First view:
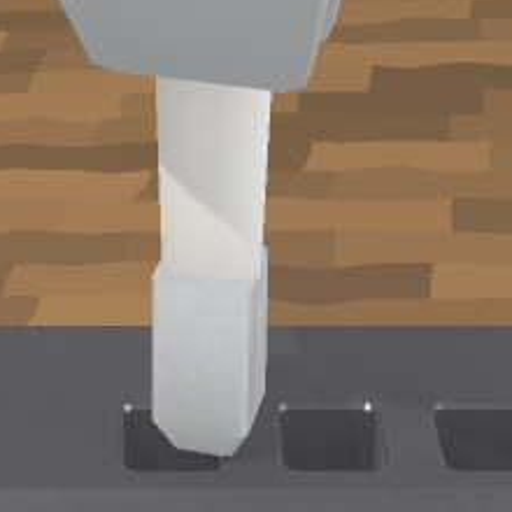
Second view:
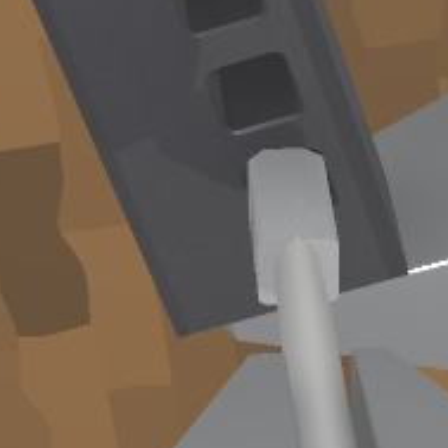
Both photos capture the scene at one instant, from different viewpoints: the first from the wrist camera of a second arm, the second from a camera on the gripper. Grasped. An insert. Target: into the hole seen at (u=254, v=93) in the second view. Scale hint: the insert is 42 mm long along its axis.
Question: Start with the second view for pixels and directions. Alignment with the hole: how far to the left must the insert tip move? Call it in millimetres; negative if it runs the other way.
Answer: 1.5

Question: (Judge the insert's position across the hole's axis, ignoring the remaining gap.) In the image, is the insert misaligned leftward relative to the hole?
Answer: No

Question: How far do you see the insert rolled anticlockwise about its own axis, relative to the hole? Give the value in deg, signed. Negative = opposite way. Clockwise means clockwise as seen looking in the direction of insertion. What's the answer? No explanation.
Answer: -16

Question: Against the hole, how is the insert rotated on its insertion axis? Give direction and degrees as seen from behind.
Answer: Clockwise 16°

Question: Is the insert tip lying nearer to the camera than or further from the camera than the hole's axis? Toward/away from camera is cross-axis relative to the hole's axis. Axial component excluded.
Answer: Further
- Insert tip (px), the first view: (209, 434)
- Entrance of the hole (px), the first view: (330, 435)
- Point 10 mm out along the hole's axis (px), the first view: (335, 310)
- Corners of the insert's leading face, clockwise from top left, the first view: (187, 411), (246, 421), (232, 457), (171, 447)
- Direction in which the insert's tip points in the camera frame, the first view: [0.00, 0.96, 0.27]
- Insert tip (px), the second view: (283, 167)
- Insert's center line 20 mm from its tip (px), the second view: (306, 329)
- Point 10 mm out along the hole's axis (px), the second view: (265, 166)
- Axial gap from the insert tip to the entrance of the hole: 0.2 mm
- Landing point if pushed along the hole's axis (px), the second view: (283, 166)
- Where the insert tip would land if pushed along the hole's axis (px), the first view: (209, 436)
